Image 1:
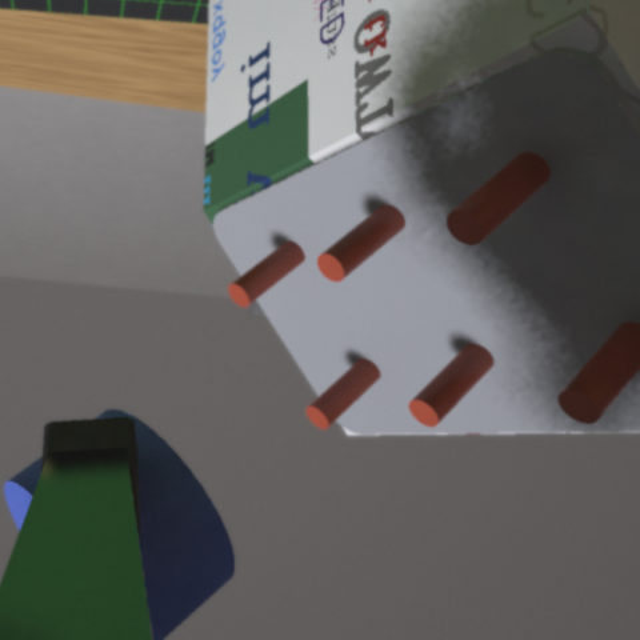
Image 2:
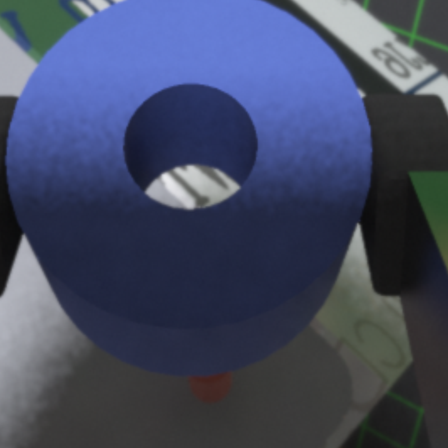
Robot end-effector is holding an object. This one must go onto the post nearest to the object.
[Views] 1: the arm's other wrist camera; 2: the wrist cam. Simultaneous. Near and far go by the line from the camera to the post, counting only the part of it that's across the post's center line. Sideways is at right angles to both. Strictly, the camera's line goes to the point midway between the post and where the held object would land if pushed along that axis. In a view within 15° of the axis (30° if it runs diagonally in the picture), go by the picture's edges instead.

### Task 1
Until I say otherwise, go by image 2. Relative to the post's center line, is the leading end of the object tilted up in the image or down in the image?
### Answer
down
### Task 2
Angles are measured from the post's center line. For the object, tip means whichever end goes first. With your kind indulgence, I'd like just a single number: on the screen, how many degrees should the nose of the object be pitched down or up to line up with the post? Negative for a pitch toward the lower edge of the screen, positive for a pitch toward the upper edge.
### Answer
+2°
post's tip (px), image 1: (465, 227)
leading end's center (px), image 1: (164, 493)
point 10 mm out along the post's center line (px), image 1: (434, 254)
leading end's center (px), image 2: (193, 218)
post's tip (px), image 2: (208, 358)
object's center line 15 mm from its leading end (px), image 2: (191, 158)
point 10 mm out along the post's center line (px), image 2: (206, 347)
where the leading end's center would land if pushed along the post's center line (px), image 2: (209, 359)
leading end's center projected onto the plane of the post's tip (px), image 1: (466, 227)
